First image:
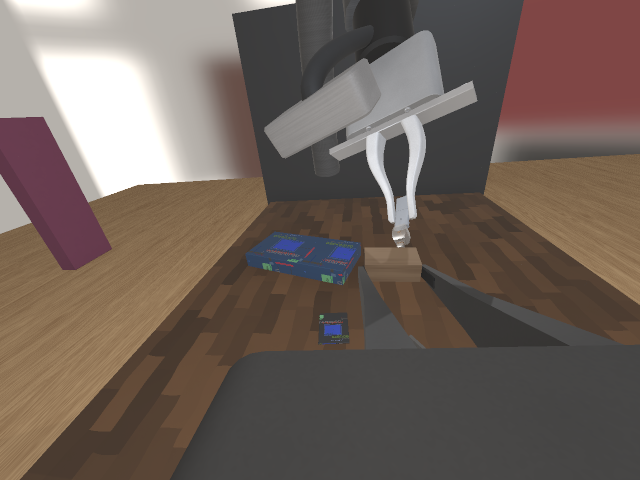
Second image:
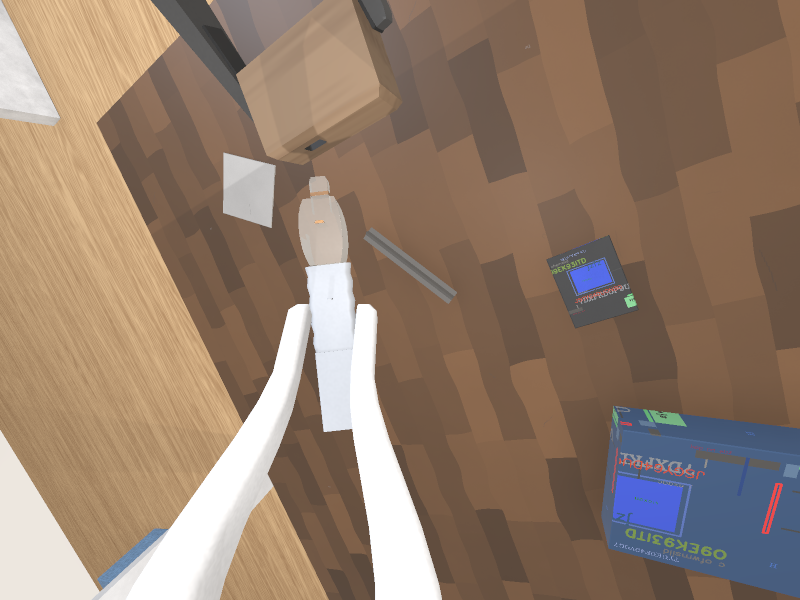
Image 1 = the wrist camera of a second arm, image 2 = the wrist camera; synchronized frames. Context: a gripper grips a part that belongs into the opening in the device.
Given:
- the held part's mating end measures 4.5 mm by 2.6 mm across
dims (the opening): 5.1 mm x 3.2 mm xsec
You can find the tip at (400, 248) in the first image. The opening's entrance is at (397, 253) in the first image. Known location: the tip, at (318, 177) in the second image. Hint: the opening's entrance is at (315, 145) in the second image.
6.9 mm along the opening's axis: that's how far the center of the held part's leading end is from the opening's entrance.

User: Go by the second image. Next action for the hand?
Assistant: Tilt the part's back end 14° right and 6° farther from the camera, pivoting on its tip. Turn it 25° counterclockwise, as seen from its back end. Shift the part 2.0 mm right and 1.6 mm closer to the camera. Then slide it straight in.

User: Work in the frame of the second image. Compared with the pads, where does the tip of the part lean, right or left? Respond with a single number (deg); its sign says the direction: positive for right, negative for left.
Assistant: -6

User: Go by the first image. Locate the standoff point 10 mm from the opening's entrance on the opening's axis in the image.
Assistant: (395, 245)

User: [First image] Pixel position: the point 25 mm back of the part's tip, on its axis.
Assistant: (401, 225)

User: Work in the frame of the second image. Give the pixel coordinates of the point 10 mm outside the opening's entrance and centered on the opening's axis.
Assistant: (330, 185)

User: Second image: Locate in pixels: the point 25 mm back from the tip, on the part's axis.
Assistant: (329, 278)

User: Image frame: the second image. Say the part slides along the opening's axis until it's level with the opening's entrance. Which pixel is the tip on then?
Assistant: (308, 150)

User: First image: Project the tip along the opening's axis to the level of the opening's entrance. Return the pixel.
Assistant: (401, 253)

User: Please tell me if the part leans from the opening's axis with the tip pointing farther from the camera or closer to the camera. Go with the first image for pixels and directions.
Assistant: Farther

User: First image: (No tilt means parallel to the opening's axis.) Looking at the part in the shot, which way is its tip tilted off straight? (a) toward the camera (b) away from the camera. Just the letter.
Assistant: b
